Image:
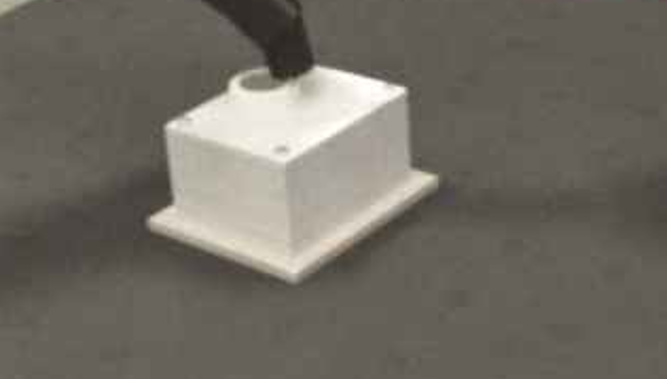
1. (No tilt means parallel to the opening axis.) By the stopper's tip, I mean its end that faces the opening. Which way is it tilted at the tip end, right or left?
right
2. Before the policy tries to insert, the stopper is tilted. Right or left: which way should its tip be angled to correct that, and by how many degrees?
Left, 11 degrees
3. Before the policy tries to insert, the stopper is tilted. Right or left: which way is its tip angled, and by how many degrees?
Right, 11 degrees
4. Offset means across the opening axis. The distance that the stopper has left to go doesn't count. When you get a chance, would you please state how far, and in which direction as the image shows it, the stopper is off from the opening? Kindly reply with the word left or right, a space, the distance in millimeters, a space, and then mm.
right 12 mm
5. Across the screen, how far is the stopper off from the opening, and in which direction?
12 mm to the right
